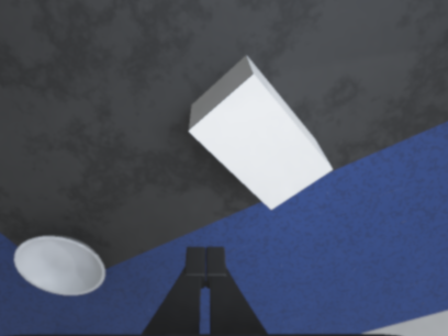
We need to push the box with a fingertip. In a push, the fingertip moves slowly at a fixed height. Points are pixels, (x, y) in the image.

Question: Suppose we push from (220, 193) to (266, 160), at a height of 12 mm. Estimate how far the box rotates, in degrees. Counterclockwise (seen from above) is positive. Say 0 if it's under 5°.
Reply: 25

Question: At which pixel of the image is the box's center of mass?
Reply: (259, 135)

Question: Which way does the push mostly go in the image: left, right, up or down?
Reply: right
